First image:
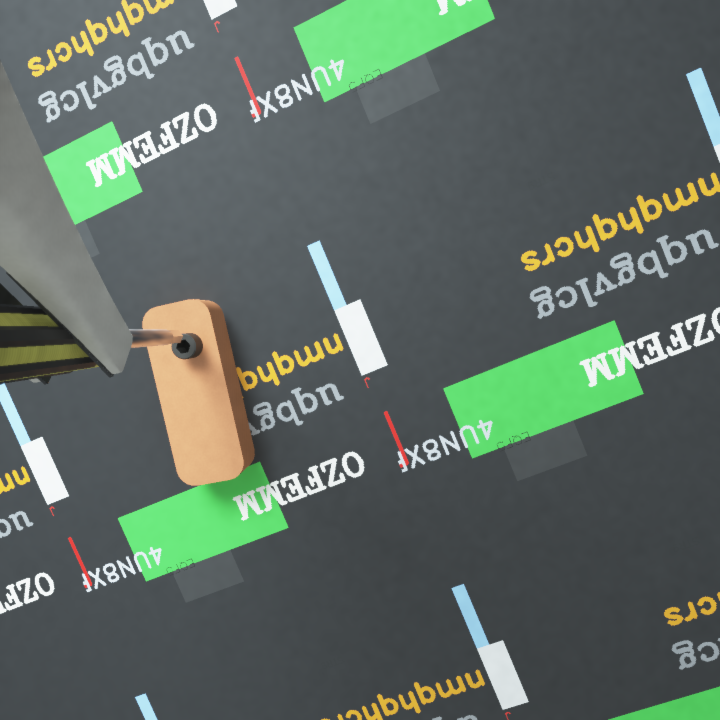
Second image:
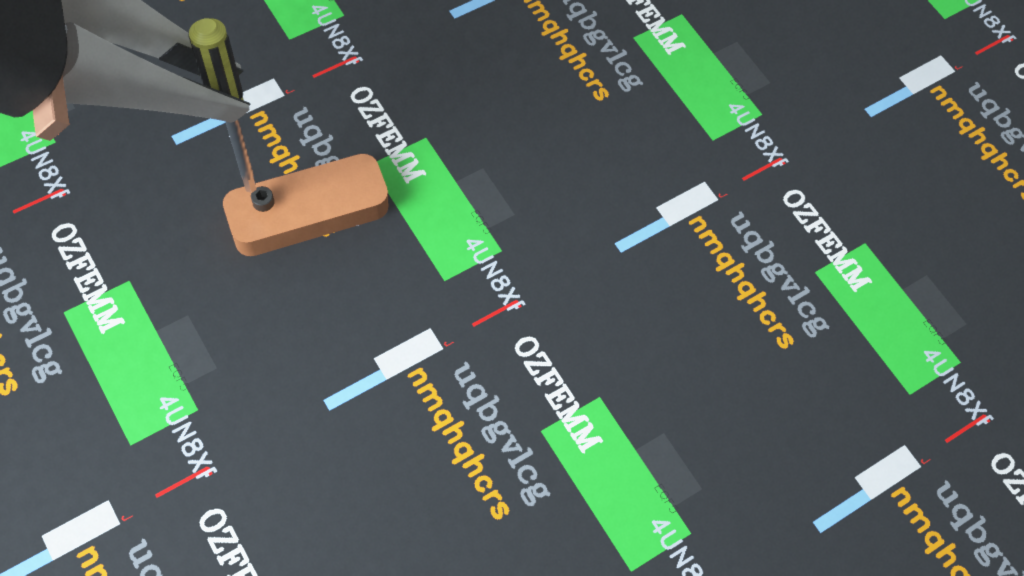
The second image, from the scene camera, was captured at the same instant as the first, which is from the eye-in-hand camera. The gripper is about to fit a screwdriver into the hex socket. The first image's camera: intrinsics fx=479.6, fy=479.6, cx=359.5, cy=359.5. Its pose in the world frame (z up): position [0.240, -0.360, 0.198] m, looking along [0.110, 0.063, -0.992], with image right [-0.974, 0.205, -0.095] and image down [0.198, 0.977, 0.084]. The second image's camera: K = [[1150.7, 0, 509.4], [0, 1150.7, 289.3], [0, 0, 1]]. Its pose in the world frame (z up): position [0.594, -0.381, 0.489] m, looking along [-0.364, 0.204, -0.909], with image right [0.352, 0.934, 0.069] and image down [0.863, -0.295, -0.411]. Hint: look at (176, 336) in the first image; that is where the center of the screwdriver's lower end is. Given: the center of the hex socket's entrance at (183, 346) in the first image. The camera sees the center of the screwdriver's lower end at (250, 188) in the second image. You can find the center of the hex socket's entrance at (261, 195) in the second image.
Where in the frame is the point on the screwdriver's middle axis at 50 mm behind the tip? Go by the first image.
(107, 339)

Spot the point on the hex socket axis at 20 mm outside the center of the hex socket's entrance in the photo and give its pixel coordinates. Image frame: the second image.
(255, 173)

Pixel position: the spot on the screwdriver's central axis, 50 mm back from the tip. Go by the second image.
(231, 118)

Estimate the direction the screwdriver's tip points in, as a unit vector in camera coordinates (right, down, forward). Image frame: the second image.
[-0.03, 0.51, 0.86]

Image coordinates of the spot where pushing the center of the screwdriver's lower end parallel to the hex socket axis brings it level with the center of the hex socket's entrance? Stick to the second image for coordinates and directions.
(252, 195)

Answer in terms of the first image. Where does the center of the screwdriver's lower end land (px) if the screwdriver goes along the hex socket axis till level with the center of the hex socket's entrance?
(183, 336)

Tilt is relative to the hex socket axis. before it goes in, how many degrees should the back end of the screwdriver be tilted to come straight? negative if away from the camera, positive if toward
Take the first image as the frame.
-6°

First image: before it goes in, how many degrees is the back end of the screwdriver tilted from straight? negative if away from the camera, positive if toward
+6°

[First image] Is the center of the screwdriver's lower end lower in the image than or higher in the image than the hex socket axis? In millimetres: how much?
Higher, 3.9 mm

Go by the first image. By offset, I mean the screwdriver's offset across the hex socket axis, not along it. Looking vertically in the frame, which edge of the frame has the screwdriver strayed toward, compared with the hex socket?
The top edge
